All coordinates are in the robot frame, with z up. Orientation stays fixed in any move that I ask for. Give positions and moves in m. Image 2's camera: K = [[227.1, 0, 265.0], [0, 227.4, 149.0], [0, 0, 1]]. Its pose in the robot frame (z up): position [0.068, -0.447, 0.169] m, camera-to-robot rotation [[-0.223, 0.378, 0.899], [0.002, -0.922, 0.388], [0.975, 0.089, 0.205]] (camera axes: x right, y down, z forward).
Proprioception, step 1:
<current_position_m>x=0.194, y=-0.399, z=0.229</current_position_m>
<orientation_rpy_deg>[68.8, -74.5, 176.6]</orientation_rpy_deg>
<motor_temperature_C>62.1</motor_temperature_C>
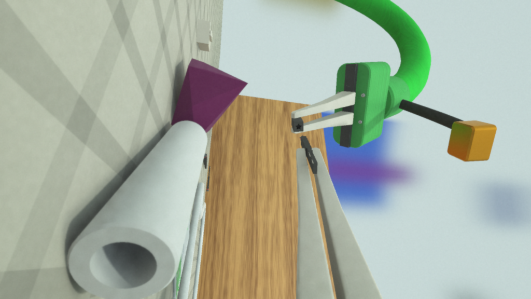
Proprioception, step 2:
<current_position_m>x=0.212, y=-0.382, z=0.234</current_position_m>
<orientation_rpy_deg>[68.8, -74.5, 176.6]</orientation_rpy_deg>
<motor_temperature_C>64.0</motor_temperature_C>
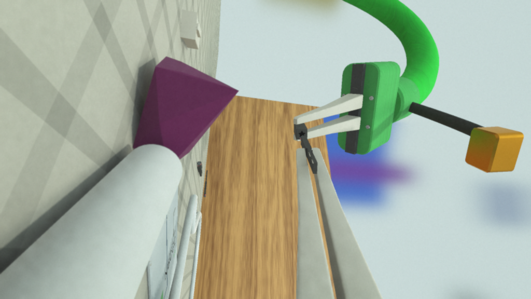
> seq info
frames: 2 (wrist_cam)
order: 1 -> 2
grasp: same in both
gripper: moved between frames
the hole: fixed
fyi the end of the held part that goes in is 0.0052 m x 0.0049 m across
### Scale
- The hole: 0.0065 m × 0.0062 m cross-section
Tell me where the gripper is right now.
x=0.212, y=-0.382, z=0.234

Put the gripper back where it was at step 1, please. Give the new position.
x=0.194, y=-0.399, z=0.229

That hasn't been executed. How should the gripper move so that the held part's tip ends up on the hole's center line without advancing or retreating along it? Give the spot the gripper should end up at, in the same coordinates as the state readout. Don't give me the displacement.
x=0.211, y=-0.381, z=0.234

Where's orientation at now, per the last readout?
[68.8, -74.5, 176.6]

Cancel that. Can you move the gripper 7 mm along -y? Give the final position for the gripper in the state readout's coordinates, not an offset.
x=0.212, y=-0.389, z=0.234
